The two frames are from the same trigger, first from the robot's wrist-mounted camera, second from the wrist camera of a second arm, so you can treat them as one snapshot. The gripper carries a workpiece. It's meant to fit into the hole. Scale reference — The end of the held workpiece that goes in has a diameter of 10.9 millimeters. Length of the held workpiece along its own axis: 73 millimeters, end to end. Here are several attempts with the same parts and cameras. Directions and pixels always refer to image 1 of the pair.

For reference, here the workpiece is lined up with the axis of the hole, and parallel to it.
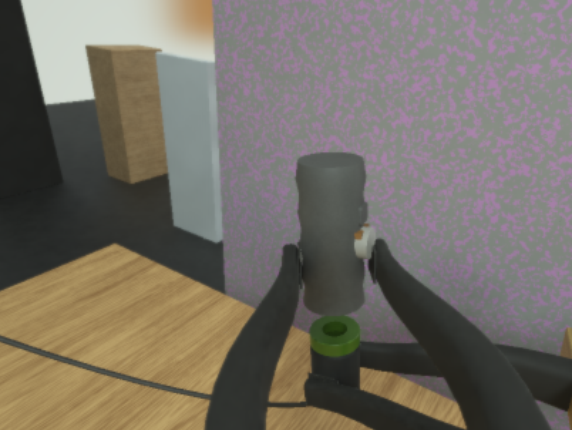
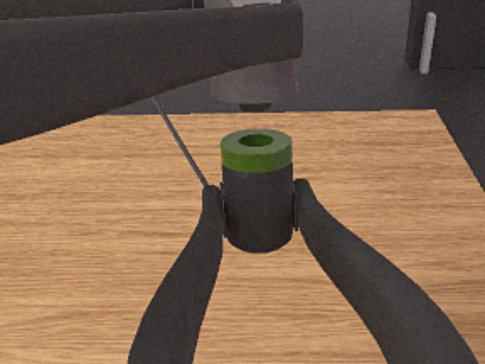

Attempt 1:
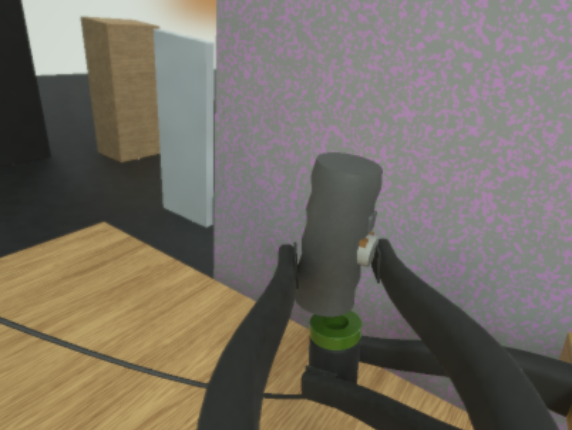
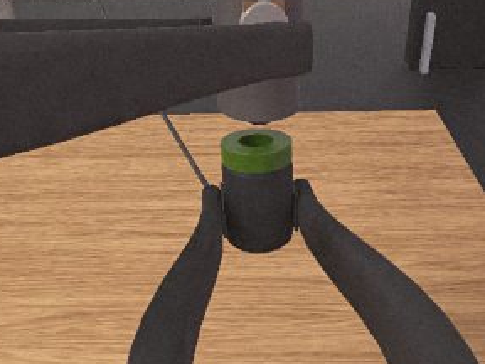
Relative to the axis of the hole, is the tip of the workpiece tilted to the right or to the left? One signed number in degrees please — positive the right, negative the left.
-7
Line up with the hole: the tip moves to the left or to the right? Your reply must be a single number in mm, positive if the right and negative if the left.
+7
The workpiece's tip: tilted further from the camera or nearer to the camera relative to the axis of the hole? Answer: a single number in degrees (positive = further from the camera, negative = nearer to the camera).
+2
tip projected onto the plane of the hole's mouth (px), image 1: [322, 315]

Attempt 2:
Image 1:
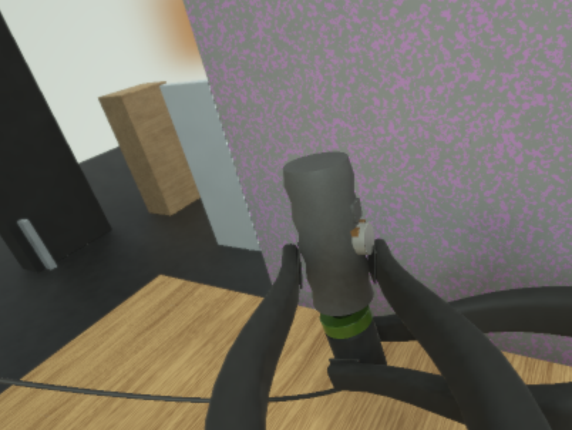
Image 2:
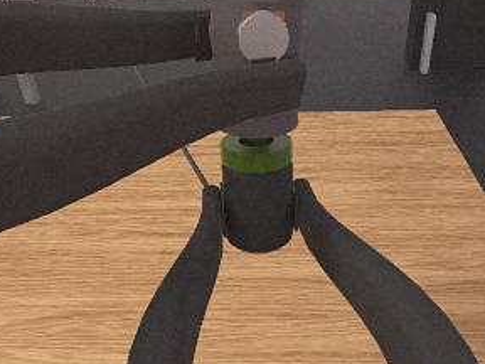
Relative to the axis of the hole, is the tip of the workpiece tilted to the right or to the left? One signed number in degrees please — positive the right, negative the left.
-6
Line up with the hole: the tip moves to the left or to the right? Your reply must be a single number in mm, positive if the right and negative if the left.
-1
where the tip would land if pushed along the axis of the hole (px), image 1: [346, 311]

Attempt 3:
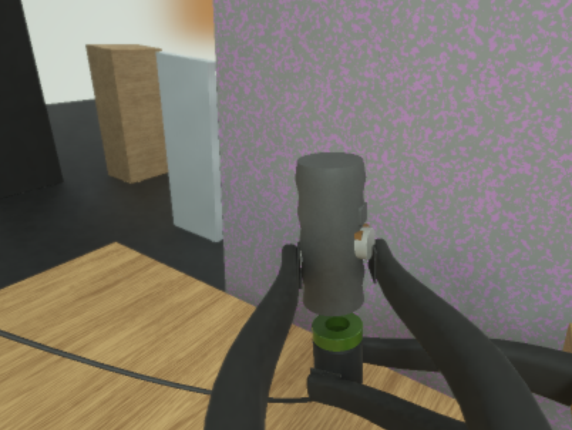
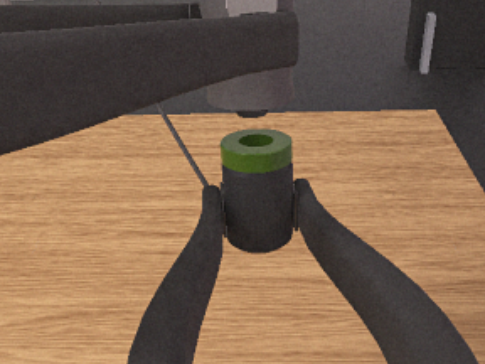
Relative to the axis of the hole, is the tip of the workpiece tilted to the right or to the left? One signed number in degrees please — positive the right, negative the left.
0
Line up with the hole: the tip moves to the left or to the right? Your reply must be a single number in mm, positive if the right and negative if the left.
+2
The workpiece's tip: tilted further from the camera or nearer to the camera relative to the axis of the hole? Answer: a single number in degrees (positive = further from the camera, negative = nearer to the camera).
0
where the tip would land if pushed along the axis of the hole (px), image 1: [334, 324]

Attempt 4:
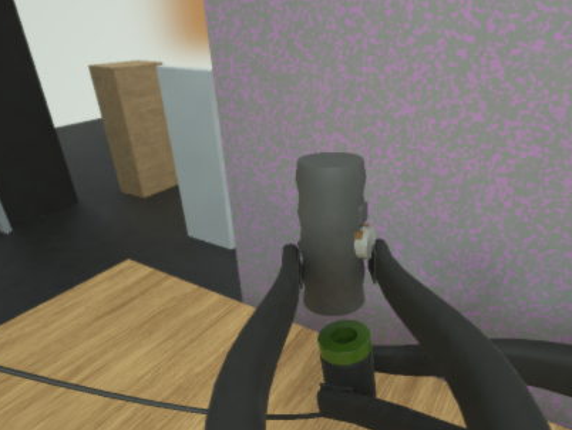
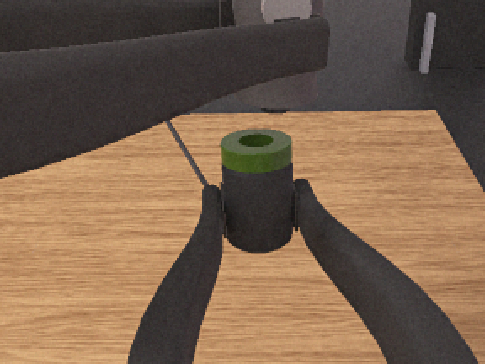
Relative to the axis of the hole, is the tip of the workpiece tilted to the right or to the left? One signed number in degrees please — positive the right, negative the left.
-5
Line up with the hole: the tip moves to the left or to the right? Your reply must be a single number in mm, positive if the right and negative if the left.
+3
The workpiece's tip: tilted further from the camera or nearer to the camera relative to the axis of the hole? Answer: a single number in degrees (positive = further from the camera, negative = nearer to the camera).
0
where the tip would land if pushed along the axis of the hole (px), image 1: [336, 323]
